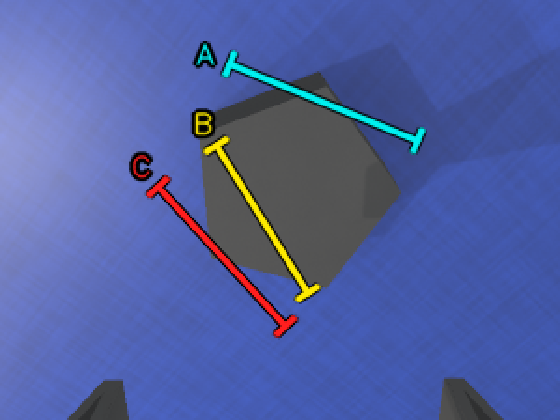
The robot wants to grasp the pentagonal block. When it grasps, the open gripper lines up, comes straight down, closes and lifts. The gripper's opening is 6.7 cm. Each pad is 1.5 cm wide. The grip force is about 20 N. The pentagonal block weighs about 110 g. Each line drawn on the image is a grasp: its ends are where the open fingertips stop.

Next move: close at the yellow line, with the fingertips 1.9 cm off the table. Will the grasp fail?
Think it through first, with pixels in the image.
Open fingertips: (216, 145) and (307, 293)
Way in: a finger hits the pentagonal block at (230, 146).
Answer: Yes.
